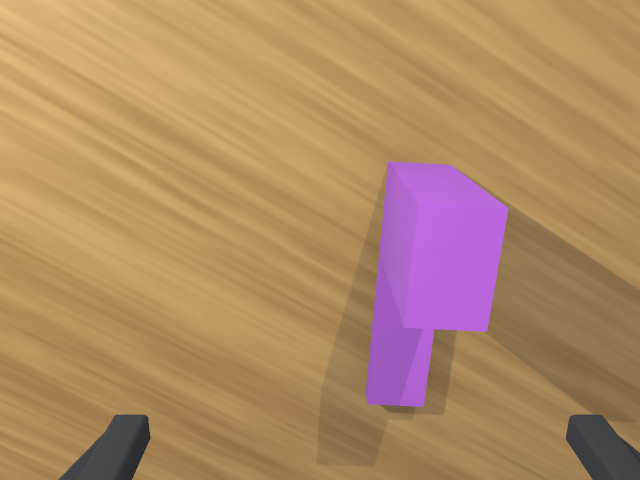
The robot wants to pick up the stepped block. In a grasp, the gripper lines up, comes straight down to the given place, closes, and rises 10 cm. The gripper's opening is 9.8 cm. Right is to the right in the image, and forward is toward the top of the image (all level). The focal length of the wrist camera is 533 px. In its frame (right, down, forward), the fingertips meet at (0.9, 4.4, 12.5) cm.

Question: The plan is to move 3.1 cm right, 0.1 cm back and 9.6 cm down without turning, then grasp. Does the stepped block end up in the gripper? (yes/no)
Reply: yes

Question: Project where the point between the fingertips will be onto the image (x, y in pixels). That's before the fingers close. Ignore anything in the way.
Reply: (417, 276)

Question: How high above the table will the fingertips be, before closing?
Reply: 3.3 cm
